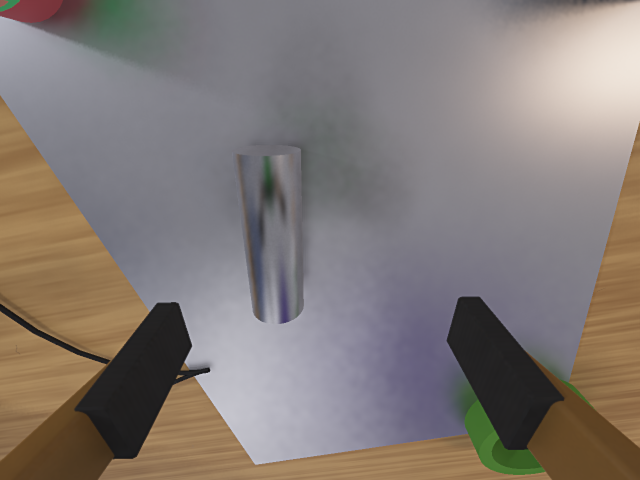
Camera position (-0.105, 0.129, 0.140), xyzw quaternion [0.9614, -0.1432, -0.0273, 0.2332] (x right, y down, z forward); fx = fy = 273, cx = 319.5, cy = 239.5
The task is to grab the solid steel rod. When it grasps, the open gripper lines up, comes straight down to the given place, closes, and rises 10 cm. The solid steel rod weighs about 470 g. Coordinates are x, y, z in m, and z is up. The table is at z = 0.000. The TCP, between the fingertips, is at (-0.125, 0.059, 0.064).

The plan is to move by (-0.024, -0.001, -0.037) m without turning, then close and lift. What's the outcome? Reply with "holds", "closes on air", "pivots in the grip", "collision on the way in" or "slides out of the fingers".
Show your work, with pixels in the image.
Open fingertips: (175, 282) and (369, 279)
Their height above the table: 0.026 m
Way in: clear.
The fingers overlap it by 0.003 m from their tips.
They meet a corner or a slope.
That's too steep for friction to hold.
Answer: slides out of the fingers
